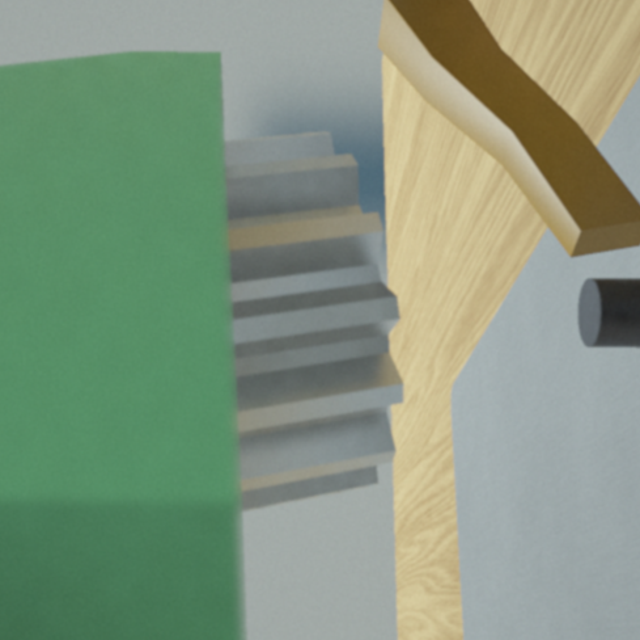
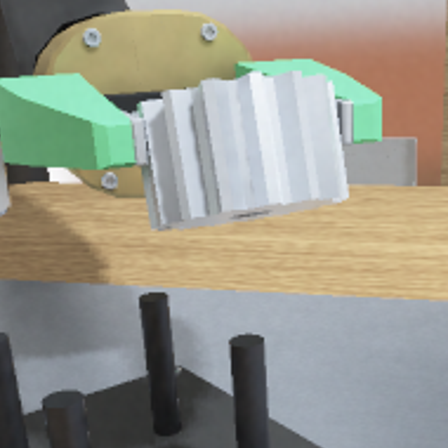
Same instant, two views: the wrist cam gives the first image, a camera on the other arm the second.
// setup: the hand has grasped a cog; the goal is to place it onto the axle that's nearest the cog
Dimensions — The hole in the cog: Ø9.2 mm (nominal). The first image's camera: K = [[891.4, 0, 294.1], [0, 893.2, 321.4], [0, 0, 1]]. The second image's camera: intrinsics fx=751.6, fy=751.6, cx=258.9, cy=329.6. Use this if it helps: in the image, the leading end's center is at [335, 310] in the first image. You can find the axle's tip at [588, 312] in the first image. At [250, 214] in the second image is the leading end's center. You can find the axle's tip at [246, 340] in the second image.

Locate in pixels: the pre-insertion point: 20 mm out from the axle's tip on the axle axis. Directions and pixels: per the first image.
[411, 311]
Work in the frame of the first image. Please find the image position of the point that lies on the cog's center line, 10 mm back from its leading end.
[251, 322]
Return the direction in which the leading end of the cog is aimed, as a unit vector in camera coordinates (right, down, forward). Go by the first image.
[0.96, -0.14, 0.25]
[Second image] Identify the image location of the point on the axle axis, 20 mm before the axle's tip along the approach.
[241, 252]
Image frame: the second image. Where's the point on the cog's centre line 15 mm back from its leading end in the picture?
[238, 141]
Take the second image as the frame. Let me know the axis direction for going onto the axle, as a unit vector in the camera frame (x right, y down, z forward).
[0.05, 0.93, 0.36]
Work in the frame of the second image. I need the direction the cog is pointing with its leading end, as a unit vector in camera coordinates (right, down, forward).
[0.15, 0.98, 0.09]
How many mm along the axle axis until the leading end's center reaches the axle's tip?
28 mm
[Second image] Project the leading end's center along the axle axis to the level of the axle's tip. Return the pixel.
[257, 343]
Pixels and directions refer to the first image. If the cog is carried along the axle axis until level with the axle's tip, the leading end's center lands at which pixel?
[579, 312]
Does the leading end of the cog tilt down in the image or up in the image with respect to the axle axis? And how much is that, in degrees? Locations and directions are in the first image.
8° up
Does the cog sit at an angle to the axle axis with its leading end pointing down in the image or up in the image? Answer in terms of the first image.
up
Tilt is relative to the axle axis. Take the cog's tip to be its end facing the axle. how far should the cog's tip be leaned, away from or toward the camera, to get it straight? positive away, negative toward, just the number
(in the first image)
-15°
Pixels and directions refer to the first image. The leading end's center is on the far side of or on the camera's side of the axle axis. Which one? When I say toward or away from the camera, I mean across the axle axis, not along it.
far side
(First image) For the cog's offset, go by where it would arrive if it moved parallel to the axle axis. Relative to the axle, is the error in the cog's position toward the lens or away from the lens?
Away from the lens
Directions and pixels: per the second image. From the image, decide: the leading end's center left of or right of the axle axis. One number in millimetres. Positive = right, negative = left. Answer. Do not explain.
2
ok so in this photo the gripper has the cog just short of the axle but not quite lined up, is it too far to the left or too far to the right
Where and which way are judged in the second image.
too far to the right
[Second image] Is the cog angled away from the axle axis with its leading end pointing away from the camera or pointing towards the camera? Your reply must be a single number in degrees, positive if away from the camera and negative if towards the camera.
-16
